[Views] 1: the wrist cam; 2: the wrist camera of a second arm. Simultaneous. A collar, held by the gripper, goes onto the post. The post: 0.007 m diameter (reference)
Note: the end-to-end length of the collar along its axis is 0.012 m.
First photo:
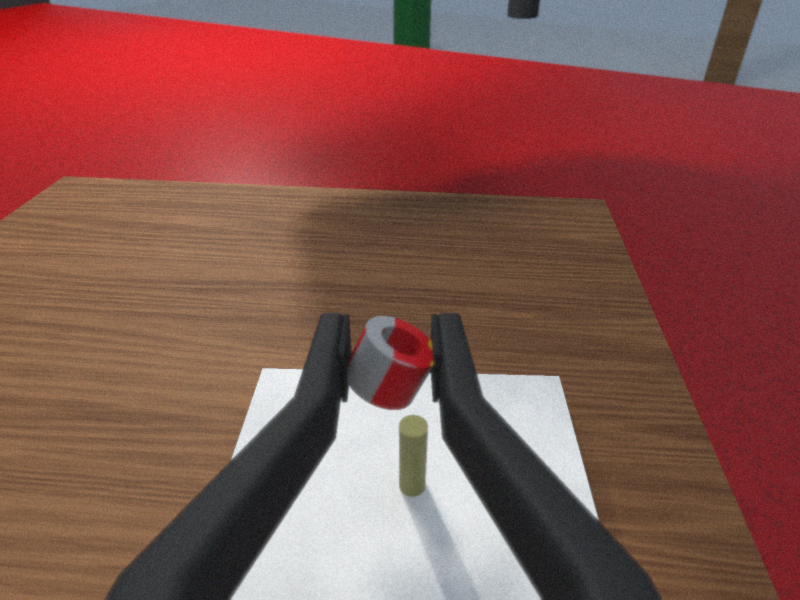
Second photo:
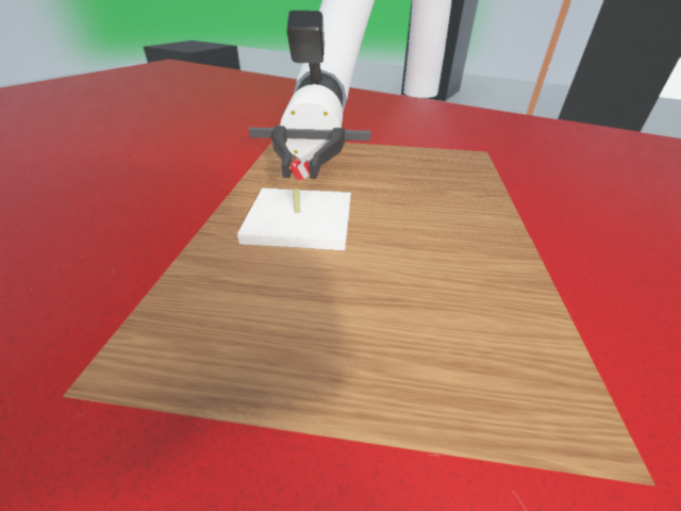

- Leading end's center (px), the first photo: (378, 383)
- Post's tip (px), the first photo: (413, 425)
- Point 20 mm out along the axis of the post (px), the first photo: (414, 363)
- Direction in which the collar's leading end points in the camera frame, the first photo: [-0.42, 0.79, 0.44]
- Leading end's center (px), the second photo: (303, 174)
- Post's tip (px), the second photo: (295, 190)
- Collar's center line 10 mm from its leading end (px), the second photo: (298, 165)
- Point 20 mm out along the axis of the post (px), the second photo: (294, 170)
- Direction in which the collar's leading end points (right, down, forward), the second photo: [0.41, 0.66, 0.63]
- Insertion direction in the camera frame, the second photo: [-0.02, 0.79, 0.62]
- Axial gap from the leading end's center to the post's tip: 15.7 mm
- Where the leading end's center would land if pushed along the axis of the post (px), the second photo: (304, 190)
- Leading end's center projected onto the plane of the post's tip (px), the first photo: (380, 431)
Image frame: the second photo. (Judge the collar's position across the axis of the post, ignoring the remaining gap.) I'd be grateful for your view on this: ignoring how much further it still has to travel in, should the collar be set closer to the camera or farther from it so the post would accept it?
closer
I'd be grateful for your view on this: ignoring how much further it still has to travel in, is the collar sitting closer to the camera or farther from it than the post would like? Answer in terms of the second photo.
farther
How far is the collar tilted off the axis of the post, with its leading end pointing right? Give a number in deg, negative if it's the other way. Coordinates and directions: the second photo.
25
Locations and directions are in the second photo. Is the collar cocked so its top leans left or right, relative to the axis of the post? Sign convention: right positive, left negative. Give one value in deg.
-25
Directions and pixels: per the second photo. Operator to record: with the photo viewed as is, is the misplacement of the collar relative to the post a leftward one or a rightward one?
Rightward
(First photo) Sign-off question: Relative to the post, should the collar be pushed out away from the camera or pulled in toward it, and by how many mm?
Out away from the camera, 1.8 mm
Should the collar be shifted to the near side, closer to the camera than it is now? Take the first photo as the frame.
No
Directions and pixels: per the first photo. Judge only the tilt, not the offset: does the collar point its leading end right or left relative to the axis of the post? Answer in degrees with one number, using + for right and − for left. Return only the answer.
-25
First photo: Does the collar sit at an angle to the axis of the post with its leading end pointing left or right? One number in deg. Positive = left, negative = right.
25
